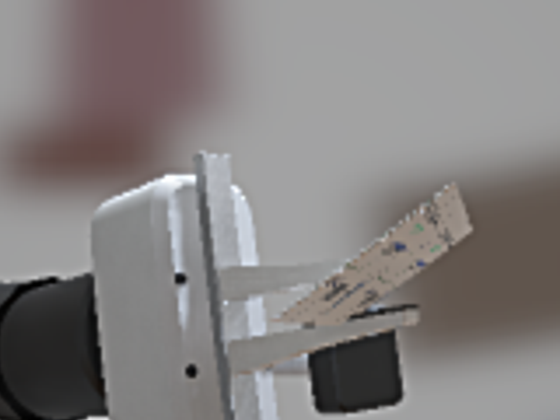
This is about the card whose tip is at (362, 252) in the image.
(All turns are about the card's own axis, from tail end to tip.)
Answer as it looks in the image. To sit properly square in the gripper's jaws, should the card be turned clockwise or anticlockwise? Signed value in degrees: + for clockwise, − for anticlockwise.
27.9
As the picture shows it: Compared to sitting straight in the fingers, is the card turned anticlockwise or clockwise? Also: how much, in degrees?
27.9° anticlockwise
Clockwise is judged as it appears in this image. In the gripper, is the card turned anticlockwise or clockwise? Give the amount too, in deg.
27.9° anticlockwise
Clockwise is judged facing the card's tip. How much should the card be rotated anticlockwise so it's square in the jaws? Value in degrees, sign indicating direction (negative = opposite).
-27.9
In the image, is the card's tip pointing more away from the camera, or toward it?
toward
